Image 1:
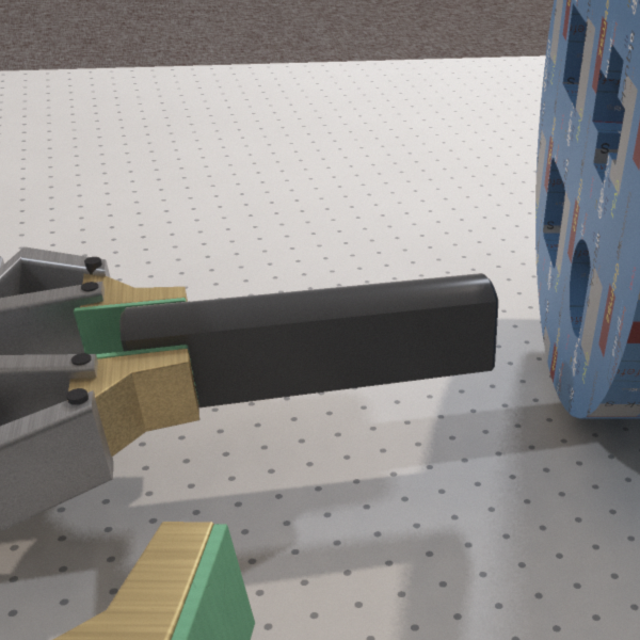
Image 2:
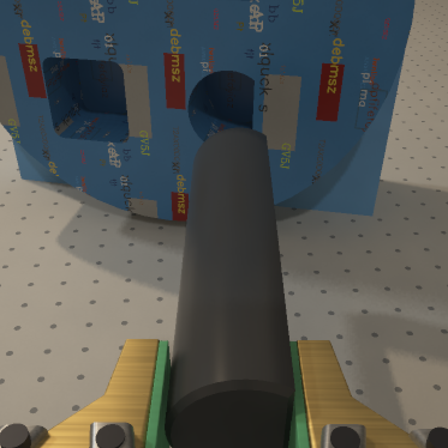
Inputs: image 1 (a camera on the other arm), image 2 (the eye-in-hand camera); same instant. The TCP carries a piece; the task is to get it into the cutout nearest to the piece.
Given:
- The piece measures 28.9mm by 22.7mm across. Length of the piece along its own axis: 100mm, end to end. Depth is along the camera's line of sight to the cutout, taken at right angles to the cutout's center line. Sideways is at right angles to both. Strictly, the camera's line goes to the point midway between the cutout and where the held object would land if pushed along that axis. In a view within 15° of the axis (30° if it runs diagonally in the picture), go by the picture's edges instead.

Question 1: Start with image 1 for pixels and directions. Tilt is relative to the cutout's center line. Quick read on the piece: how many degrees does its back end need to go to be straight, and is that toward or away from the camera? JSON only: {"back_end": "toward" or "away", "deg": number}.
{"back_end": "away", "deg": 8}

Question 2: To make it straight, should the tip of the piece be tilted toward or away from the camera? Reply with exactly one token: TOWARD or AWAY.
TOWARD

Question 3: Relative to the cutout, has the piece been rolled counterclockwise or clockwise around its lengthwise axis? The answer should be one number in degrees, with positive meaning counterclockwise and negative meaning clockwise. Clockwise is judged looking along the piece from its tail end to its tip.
0

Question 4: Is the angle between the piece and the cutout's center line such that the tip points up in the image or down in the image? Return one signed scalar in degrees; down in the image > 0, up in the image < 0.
-7

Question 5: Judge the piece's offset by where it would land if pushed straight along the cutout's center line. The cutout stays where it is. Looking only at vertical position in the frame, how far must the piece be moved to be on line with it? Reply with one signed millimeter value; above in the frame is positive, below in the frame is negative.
+10 mm

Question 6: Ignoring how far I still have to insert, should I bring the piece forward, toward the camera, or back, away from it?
I should bring it back.
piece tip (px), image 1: [490, 321]
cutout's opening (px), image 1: [579, 288]
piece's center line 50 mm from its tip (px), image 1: [319, 341]
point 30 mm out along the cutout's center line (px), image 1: [481, 286]
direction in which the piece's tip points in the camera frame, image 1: [0.96, -0.14, 0.26]
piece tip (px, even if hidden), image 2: [238, 168]
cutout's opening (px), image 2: [228, 113]
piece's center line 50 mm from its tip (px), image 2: [240, 265]
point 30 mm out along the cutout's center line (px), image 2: [210, 148]
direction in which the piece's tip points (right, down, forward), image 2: [0.01, -0.63, 0.78]
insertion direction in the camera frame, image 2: [0.20, -0.59, 0.78]
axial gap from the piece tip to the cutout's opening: 28 mm
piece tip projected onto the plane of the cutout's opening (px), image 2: [251, 134]
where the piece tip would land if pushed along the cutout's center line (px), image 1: [581, 323]

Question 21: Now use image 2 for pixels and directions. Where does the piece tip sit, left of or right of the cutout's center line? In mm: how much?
right, 10 mm

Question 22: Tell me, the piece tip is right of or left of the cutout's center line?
right
